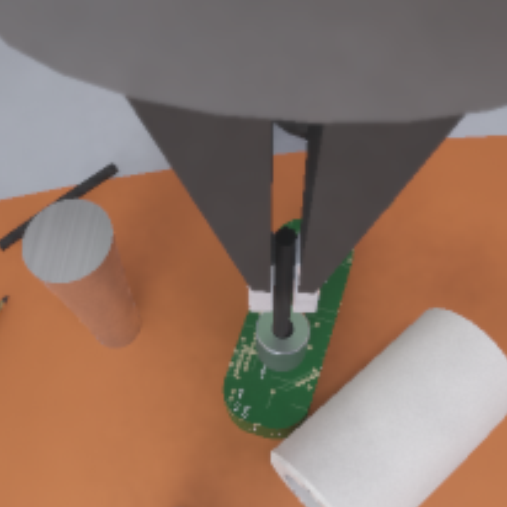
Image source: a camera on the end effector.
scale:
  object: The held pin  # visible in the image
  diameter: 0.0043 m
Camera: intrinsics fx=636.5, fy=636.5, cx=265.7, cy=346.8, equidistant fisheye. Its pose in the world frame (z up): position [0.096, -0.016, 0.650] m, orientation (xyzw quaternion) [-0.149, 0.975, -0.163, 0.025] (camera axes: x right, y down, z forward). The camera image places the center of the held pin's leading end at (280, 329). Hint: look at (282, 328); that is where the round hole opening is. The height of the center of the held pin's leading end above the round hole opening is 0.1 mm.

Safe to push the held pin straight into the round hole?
Yes. It's lined up and straight, so guide it straight in.
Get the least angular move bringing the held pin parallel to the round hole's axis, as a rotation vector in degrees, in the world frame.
[0, 0, 0]
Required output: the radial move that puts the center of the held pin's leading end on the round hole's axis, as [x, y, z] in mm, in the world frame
[-0.4, -0.5, 0.0]
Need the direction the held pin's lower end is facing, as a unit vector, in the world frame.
[0.00, 0.00, -1.00]
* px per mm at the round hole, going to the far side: 3.5
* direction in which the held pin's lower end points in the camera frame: [0.00, 0.32, 0.95]
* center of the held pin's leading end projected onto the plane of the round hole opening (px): (280, 329)
